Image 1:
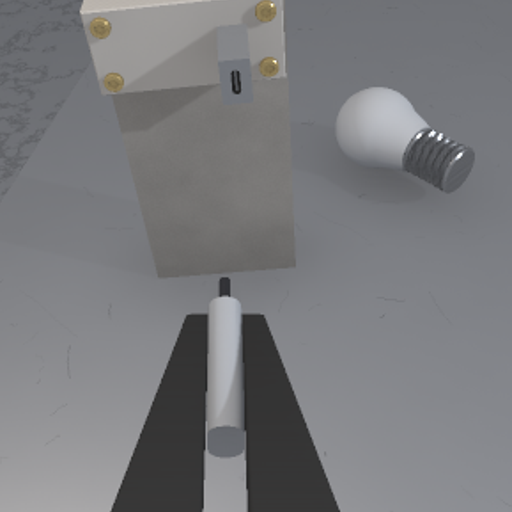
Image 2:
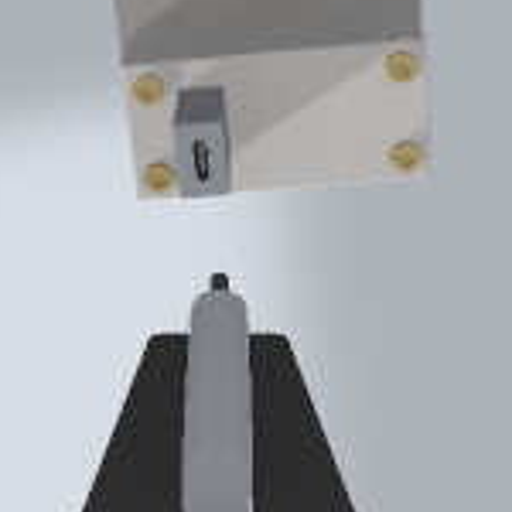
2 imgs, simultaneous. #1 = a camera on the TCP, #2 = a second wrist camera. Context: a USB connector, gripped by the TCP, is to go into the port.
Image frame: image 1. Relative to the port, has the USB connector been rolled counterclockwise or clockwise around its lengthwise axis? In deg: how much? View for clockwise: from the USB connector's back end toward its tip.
Clockwise, 6°
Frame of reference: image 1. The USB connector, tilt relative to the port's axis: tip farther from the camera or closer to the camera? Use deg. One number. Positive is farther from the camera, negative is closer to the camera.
2
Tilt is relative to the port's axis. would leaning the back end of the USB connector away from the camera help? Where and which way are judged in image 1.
yes
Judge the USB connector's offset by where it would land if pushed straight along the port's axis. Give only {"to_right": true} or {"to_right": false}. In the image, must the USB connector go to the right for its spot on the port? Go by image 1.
{"to_right": true}
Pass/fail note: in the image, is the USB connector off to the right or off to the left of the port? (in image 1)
Off to the left
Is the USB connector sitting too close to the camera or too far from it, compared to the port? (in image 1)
Too far
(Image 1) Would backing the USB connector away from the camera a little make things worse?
Yes
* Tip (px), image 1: [224, 288]
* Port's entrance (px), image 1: [236, 82]
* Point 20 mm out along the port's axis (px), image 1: [238, 120]
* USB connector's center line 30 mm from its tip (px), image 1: [225, 405]
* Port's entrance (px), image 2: [201, 160]
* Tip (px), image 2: [219, 299]
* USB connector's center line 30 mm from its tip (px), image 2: [217, 443]
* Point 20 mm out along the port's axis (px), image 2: [197, 202]
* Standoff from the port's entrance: 73 mm
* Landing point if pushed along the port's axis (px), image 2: [226, 113]
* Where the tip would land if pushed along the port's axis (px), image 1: [220, 109]
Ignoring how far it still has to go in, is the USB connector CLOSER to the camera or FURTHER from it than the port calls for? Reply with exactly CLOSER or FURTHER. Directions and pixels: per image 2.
CLOSER
